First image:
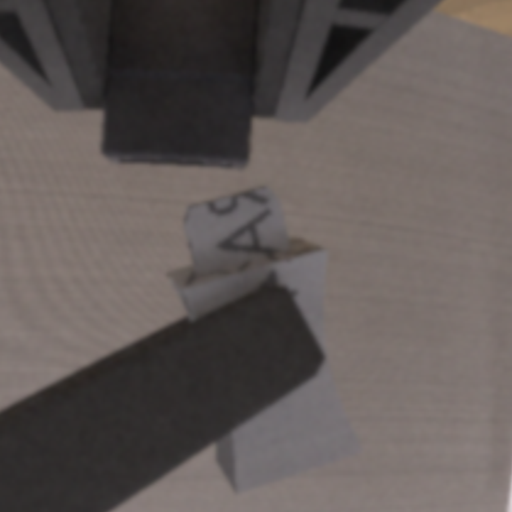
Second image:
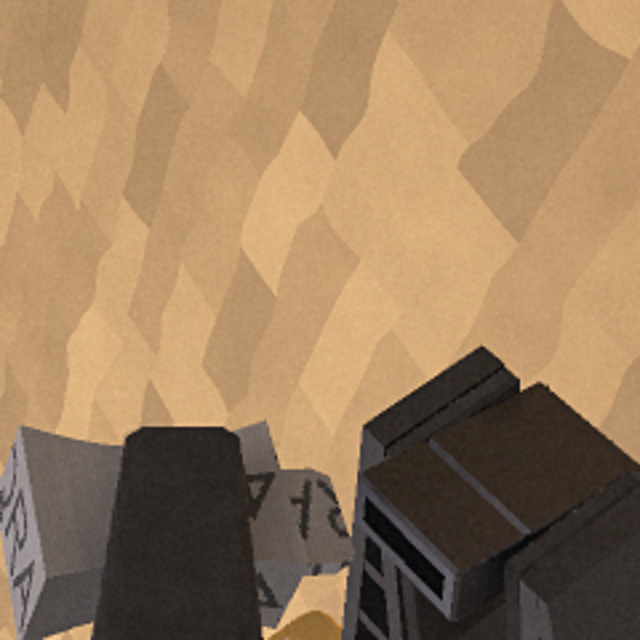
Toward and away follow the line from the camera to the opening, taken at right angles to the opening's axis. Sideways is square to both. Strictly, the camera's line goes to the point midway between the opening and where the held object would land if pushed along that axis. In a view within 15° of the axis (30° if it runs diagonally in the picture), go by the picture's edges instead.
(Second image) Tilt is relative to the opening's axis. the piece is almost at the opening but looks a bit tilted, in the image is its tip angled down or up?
its tip is angled down.

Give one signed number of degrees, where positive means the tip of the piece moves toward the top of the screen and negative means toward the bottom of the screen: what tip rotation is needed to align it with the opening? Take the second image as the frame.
21

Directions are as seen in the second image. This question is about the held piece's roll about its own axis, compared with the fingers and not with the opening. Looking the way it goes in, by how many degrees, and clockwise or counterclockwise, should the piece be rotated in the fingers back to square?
It should be rotated 10° counterclockwise back to square.

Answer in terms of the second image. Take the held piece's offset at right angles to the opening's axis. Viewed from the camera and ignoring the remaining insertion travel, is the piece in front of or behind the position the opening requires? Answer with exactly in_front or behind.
behind

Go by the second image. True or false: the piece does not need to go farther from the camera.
True

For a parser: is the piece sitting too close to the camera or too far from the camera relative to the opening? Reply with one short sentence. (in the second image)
It is too far from the camera.

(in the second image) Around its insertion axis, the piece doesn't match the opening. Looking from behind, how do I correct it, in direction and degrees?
Counter-clockwise by 12°

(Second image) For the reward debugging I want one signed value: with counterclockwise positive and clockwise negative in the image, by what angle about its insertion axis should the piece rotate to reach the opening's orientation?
12°

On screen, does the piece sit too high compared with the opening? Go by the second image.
Yes

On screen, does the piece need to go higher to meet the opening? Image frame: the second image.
No
